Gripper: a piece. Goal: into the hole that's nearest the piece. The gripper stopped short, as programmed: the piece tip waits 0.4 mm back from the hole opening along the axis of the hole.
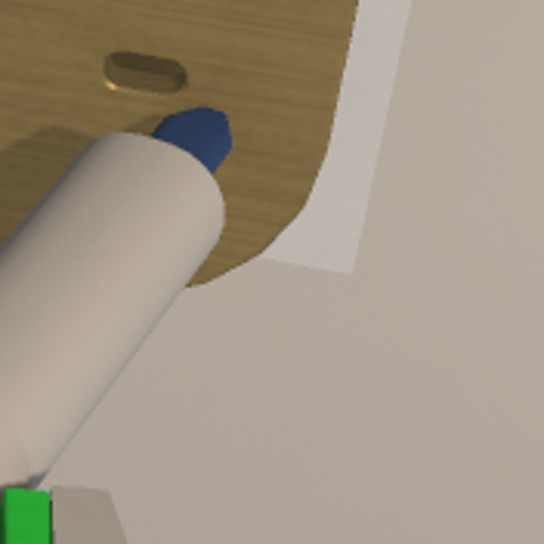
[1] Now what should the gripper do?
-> Tilt the piece's rear end 13 degrees to the right, pivoting on its tip. Move the piece 5 mm to the left and 1 mm nearer to the camera. Then guide it straight in.
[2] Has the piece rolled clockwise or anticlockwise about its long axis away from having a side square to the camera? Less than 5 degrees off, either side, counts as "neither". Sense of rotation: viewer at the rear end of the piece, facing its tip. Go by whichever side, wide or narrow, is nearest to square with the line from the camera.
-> Anticlockwise
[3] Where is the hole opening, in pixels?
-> (143, 75)
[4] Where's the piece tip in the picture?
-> (212, 114)
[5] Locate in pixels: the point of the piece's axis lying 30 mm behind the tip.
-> (14, 367)
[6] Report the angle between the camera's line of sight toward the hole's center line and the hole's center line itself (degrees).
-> 32 degrees
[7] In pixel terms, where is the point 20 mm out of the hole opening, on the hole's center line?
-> (87, 251)
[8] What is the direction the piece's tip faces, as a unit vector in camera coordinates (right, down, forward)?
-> [0.51, -0.54, 0.67]
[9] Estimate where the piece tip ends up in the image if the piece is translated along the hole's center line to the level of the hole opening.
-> (213, 111)
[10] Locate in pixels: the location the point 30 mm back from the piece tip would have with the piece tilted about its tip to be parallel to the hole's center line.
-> (134, 399)
